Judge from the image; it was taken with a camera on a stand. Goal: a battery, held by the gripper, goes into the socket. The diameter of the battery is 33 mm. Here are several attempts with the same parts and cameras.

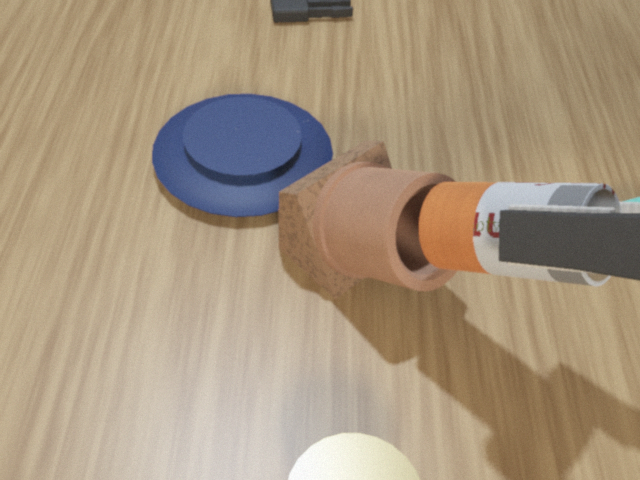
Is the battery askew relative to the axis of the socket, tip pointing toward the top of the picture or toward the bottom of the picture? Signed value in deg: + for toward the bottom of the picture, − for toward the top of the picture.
5
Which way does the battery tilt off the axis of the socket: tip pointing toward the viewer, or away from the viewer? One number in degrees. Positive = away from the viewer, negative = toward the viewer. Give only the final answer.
-7
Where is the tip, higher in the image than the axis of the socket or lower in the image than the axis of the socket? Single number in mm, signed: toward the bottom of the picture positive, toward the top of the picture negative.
-3.6
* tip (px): (445, 225)
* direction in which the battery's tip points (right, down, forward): [-0.70, -0.07, 0.71]

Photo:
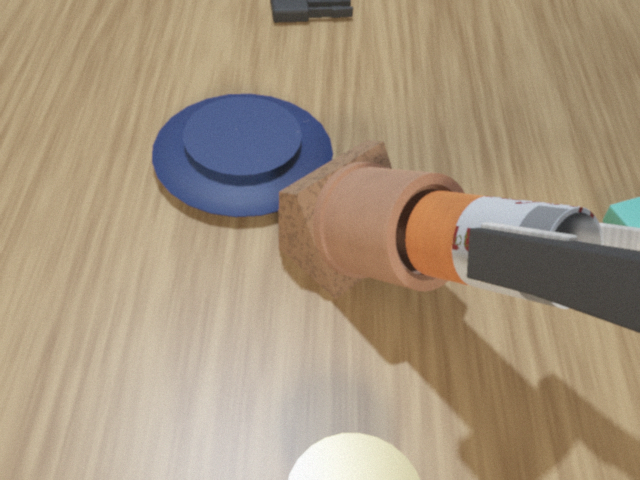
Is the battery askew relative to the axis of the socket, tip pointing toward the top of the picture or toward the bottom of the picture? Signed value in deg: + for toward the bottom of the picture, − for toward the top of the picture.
0
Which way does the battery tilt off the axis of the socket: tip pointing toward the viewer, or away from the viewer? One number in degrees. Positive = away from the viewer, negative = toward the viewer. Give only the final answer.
0
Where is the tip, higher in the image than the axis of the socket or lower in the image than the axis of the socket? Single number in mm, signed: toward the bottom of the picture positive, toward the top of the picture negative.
0.0
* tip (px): (436, 233)
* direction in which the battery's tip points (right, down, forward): [-0.59, -0.14, 0.79]
